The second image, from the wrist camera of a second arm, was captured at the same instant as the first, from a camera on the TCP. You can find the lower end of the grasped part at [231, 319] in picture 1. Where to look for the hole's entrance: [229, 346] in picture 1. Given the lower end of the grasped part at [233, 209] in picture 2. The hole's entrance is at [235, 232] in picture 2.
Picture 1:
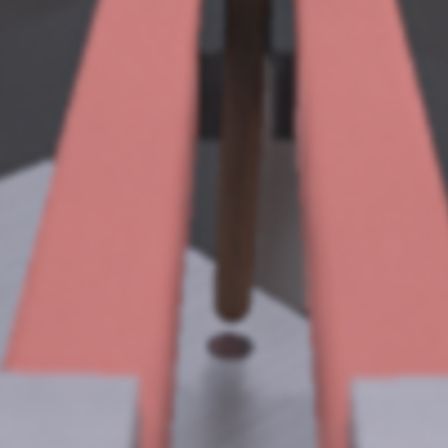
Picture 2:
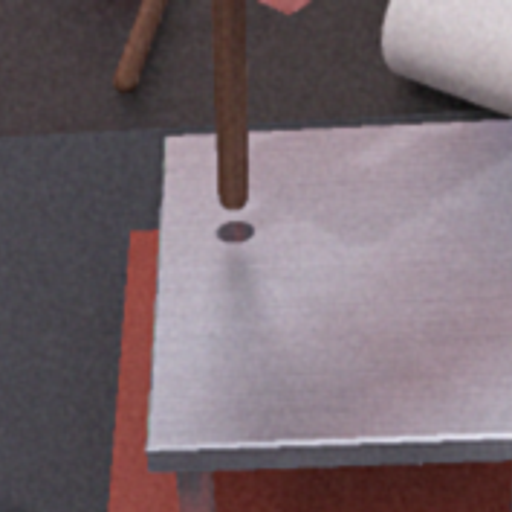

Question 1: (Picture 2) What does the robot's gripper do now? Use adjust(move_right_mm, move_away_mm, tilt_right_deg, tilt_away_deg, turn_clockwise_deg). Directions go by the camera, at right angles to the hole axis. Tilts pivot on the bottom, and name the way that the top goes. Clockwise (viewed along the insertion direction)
adjust(0.0, 0.0, -1, -2, 0)
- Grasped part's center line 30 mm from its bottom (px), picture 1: [243, 91]
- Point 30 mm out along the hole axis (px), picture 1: [241, 119]
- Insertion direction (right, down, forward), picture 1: [-0.05, 0.91, 0.41]
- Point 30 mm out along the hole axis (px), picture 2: [224, 38]
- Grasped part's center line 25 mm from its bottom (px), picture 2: [229, 44]
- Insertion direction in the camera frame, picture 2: [0.08, 0.69, 0.72]
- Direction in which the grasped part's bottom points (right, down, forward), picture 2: [0.05, 0.71, 0.70]
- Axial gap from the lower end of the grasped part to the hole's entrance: 3.8 mm
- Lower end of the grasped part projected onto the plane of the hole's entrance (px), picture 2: [235, 232]
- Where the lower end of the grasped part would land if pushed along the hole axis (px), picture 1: [229, 346]
